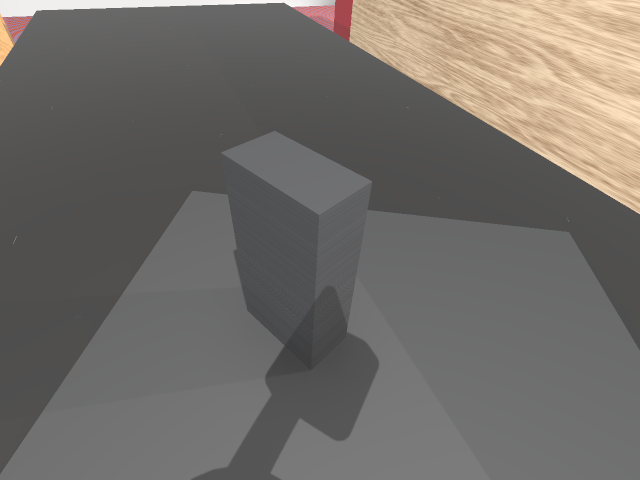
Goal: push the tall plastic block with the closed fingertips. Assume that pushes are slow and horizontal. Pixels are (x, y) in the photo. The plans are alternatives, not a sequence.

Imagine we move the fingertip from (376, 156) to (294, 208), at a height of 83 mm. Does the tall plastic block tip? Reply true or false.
true

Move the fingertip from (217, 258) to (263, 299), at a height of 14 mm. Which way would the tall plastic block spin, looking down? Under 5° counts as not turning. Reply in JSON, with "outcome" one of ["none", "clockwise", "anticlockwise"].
{"outcome": "anticlockwise"}
